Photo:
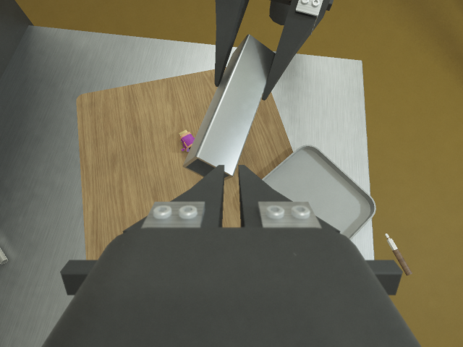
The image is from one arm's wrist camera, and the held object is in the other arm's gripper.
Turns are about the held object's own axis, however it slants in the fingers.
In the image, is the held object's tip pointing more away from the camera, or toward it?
Toward
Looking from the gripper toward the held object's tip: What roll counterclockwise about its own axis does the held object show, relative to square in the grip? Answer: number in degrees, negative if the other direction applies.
27
